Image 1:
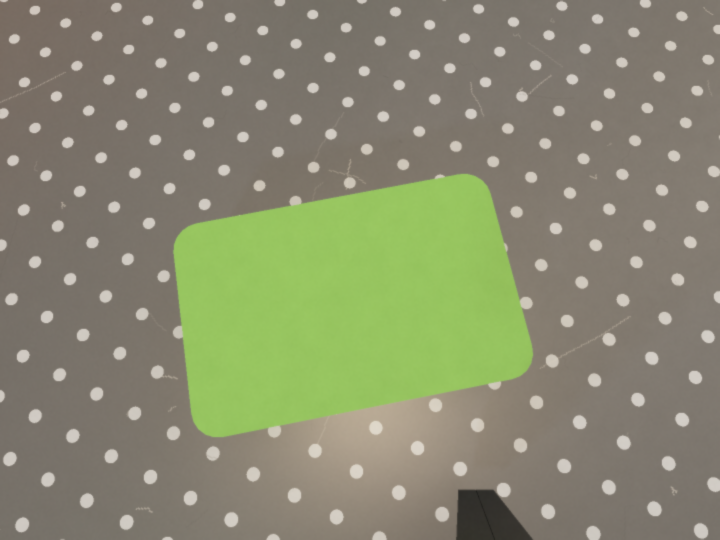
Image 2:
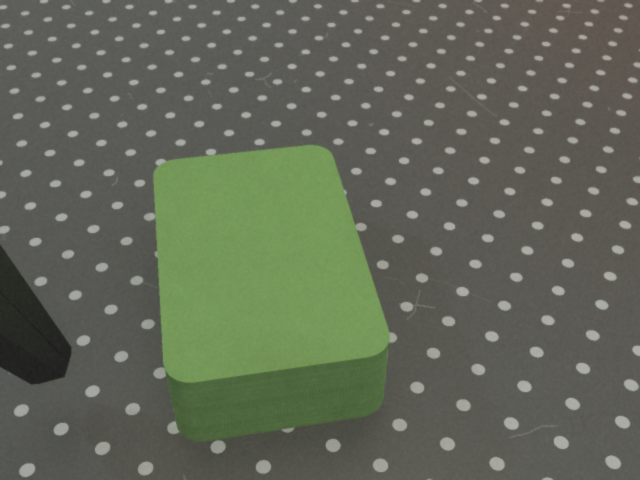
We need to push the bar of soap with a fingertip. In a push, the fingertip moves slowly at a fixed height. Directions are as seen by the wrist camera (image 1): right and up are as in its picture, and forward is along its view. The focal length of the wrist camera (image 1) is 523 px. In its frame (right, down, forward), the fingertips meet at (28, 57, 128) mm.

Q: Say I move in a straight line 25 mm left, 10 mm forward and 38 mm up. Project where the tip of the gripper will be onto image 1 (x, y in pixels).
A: (370, 340)

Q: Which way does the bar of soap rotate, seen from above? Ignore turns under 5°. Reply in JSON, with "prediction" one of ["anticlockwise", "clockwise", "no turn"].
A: {"prediction": "no turn"}

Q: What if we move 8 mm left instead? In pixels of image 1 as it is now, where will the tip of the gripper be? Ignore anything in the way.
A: (443, 503)

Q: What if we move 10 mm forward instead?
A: (465, 486)
